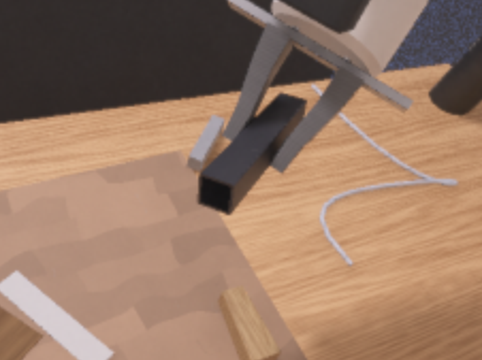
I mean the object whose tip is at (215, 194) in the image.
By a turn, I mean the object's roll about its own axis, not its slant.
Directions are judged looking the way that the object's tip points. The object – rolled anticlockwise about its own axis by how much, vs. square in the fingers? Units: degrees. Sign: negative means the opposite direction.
-17
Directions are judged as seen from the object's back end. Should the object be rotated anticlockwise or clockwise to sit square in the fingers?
Anticlockwise
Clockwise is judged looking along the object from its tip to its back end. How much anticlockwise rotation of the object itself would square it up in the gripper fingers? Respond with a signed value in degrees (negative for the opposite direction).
-17
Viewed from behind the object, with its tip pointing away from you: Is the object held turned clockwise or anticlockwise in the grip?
Clockwise
